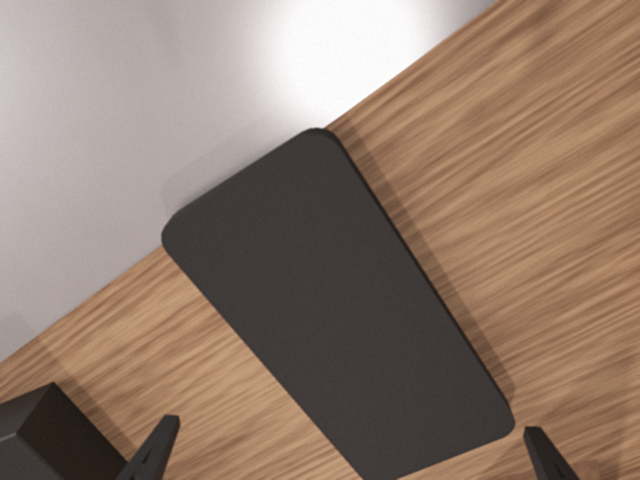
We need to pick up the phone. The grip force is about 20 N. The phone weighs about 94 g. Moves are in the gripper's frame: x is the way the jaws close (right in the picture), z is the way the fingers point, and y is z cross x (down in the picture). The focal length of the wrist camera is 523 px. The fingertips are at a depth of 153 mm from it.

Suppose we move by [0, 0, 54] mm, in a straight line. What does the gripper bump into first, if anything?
Nothing

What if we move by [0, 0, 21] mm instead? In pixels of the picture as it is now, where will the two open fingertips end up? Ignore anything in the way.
[198, 372] and [504, 380]

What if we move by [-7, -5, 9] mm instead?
[164, 386] and [495, 395]
